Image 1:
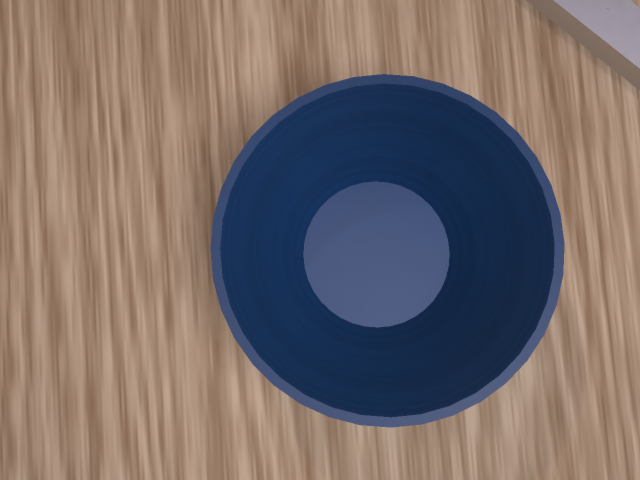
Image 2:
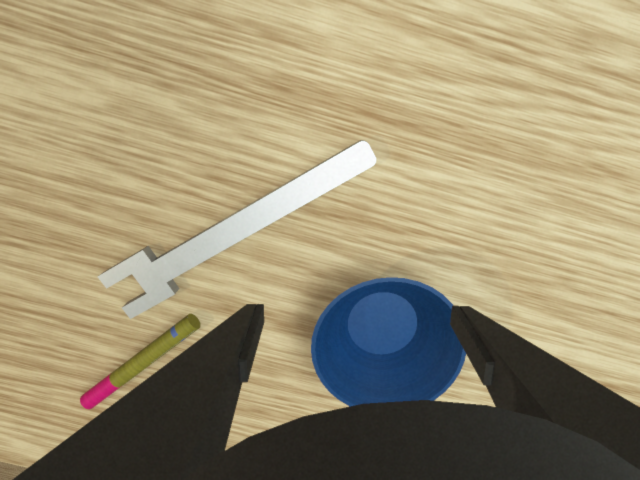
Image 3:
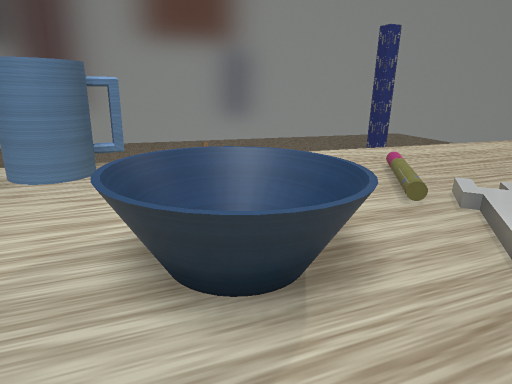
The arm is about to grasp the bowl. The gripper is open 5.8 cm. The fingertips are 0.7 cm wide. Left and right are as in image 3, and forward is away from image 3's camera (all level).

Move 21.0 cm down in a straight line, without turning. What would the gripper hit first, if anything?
Nothing
